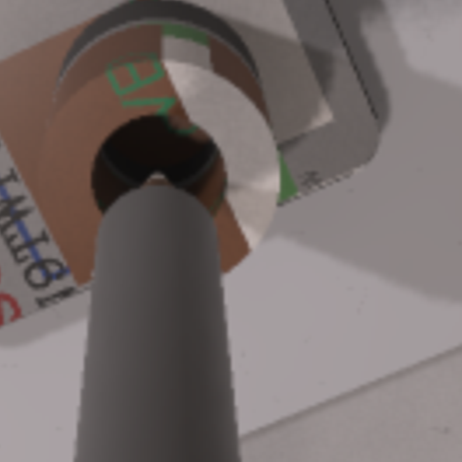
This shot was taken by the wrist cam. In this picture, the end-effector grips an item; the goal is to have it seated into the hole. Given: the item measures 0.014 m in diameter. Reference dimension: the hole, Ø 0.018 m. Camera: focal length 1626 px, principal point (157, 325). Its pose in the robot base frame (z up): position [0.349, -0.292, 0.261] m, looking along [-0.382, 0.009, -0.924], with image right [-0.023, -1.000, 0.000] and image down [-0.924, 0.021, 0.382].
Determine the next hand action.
It's lined up and straight, so slide it straight in.
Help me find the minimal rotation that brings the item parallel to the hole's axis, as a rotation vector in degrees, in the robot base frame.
[0, 0, 0]
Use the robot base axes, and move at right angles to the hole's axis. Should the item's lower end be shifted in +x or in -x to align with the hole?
-x
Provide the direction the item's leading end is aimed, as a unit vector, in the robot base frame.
[0.00, 0.00, -1.00]
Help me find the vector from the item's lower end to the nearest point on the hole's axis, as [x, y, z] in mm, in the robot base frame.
[-1.3, -0.2, 0.0]
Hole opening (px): (159, 180)
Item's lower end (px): (157, 178)
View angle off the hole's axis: 17°
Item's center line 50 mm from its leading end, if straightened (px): (157, 327)
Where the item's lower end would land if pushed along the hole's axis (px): (157, 170)
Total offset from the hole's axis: 1 mm
